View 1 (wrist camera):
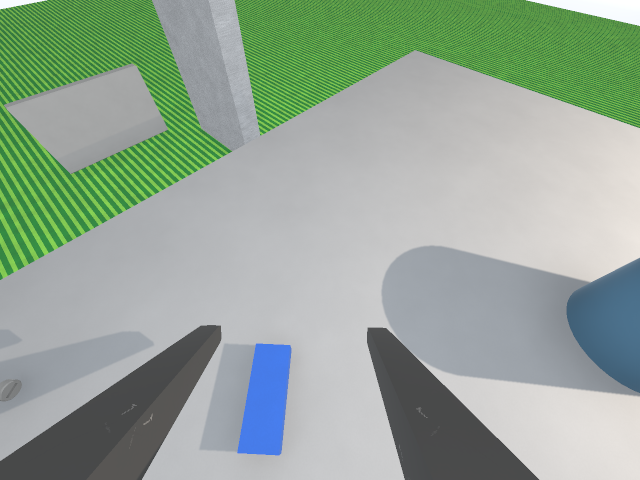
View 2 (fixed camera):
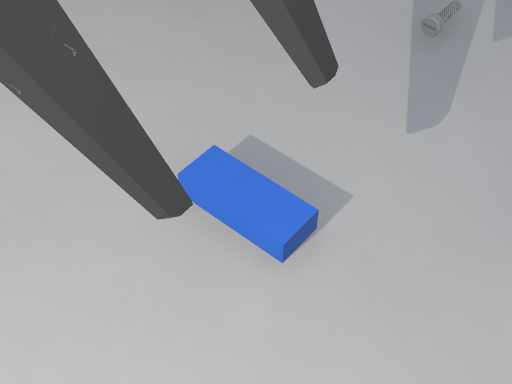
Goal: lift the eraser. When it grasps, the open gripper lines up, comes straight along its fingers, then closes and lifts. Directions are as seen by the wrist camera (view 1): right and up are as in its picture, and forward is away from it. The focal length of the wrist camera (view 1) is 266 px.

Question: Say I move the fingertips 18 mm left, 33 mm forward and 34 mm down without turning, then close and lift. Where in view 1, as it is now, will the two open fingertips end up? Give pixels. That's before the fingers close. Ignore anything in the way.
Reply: [210, 371] and [325, 373]

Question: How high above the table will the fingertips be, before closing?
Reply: 20 mm

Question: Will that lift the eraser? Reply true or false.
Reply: false

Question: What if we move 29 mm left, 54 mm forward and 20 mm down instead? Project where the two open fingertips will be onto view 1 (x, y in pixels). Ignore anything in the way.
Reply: [206, 334] and [307, 335]

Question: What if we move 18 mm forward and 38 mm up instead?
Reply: [234, 247] and [360, 249]

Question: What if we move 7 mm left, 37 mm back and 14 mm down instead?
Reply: [154, 415] and [364, 418]
